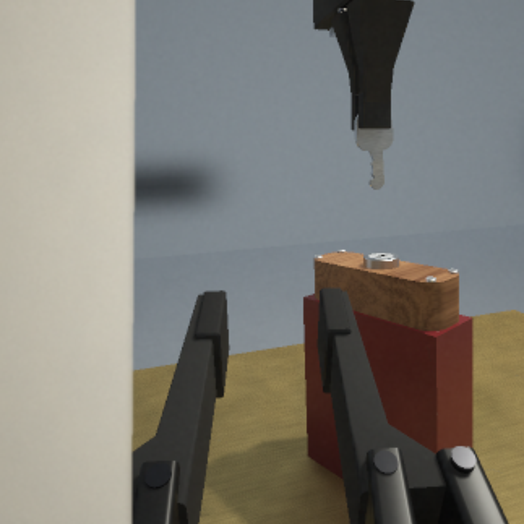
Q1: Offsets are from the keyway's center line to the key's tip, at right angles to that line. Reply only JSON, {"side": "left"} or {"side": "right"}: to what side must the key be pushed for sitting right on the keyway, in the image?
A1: {"side": "right"}
